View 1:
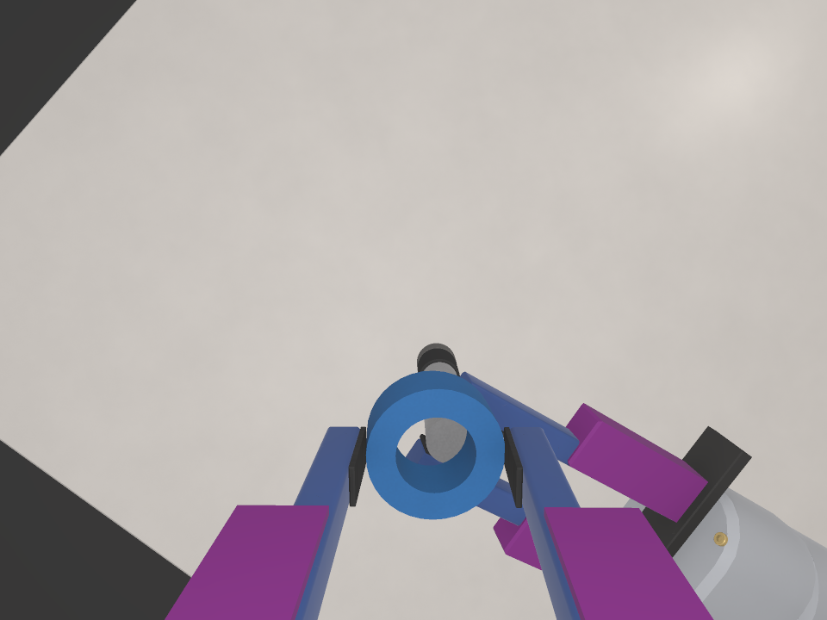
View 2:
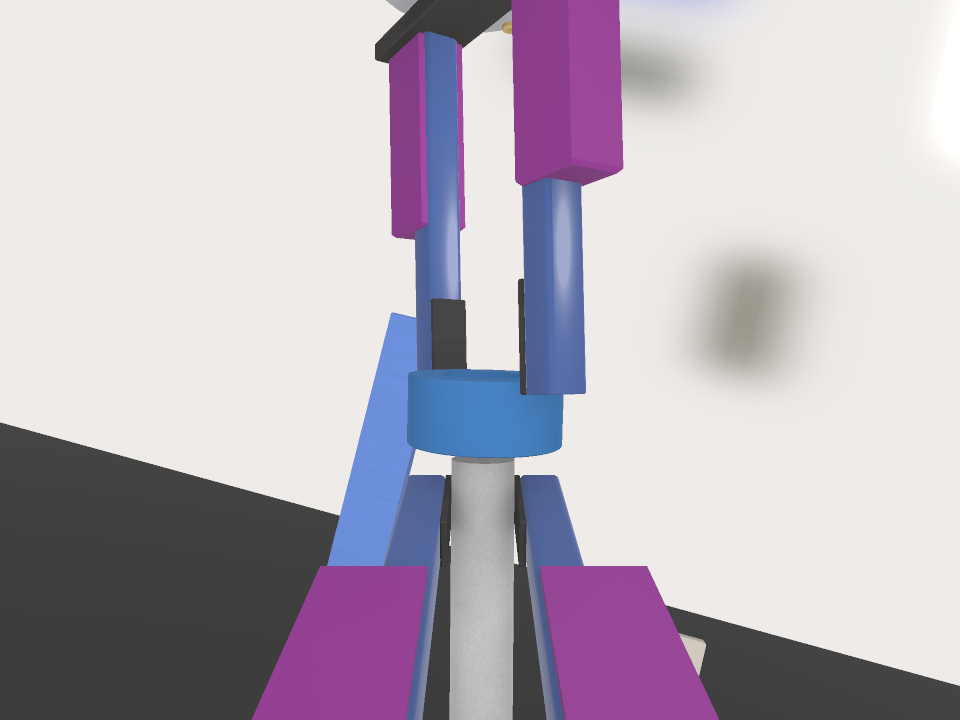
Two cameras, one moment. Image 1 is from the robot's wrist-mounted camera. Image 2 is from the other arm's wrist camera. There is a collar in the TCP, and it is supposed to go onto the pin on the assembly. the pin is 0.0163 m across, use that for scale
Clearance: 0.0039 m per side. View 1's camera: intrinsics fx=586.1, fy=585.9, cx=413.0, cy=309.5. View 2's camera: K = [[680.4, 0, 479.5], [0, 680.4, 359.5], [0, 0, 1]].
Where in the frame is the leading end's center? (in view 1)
[430, 431]
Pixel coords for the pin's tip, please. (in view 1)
[450, 441]
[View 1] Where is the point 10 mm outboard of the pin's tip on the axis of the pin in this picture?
[452, 453]
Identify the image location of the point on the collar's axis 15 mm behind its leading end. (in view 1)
[435, 450]
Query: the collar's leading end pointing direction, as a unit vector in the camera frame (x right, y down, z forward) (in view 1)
[-0.06, -0.19, 0.98]
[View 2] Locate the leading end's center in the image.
[484, 442]
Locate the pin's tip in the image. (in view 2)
[483, 458]
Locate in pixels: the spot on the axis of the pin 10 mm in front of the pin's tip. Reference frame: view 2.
[483, 420]
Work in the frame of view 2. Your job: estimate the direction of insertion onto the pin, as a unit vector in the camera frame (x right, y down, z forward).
[-0.01, 1.00, 0.00]
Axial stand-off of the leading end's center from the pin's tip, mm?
3 mm
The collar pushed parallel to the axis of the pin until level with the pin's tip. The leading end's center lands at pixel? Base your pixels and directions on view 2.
[484, 454]
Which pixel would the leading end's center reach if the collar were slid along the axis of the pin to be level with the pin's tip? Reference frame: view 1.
[430, 427]
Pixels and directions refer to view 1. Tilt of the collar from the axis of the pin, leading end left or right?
Left
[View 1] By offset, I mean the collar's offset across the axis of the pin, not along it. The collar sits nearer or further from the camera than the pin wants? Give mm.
Nearer, 6 mm.
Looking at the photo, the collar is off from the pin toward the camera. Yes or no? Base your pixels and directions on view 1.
Yes
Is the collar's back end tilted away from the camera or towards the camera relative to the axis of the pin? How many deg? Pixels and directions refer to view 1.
Away, 1°
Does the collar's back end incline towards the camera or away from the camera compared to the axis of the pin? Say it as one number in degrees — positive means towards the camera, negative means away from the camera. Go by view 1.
-1
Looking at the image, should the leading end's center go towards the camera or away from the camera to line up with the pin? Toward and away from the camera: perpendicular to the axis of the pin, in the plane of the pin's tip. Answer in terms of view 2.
Towards
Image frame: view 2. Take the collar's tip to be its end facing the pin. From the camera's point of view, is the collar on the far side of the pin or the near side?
The far side
